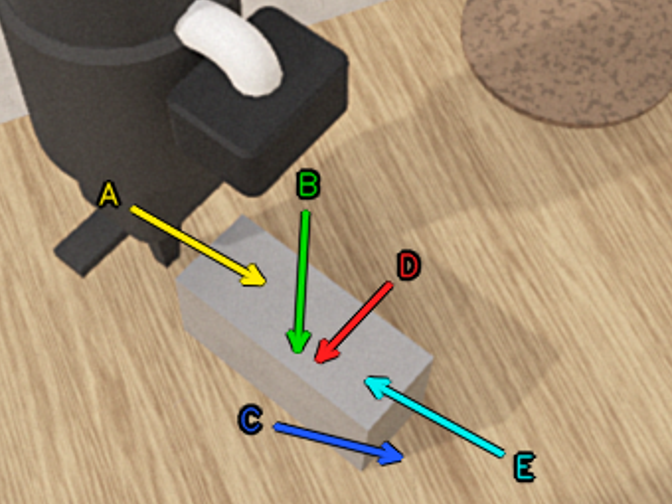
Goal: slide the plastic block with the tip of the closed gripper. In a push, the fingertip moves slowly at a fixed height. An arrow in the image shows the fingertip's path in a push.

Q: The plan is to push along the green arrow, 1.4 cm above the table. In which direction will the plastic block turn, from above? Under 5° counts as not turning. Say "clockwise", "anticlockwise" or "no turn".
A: anticlockwise
